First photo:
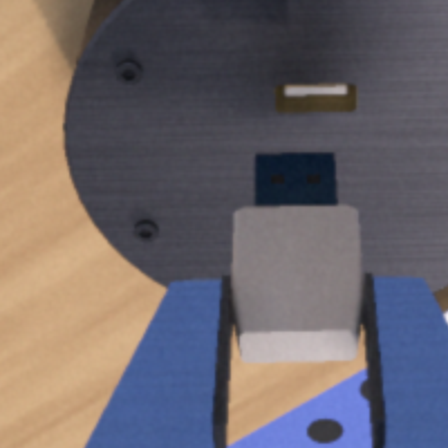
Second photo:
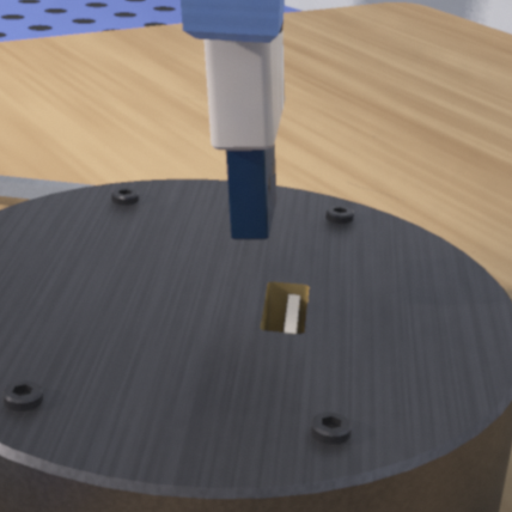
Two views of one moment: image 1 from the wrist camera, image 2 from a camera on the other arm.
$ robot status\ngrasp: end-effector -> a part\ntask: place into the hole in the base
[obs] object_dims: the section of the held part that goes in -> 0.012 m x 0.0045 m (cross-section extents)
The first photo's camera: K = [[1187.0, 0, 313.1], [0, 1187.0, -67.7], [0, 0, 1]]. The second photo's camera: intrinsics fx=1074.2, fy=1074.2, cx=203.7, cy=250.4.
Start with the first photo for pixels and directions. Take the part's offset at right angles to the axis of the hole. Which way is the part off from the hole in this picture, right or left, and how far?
Left, 3.4 mm
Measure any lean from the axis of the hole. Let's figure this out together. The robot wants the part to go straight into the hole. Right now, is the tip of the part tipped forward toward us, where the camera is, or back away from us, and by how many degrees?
Forward toward us, 5.9 degrees.
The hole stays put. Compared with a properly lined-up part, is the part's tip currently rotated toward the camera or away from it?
The tip is rotated 5.9° toward the camera.
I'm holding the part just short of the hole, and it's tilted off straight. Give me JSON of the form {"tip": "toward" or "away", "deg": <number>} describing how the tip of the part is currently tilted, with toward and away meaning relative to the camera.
{"tip": "toward", "deg": 5.9}
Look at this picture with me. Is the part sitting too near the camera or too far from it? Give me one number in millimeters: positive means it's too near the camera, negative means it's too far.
-4.6 mm
